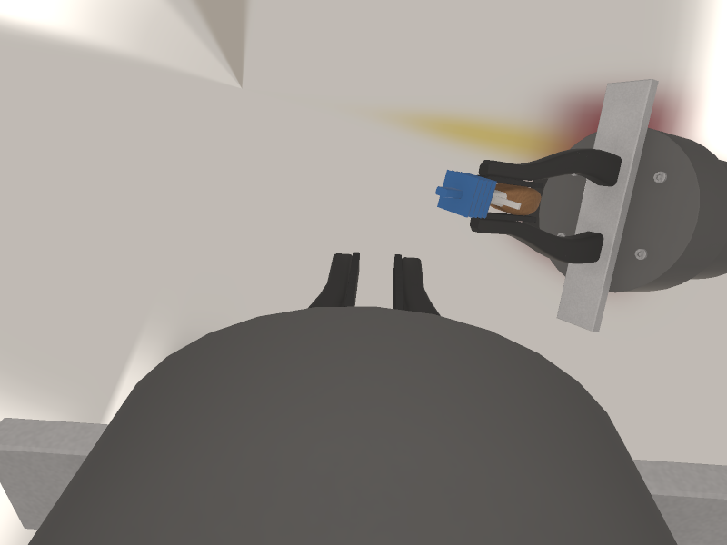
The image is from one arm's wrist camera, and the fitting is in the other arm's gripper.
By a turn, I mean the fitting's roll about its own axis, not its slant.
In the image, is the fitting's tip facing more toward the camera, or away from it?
Toward
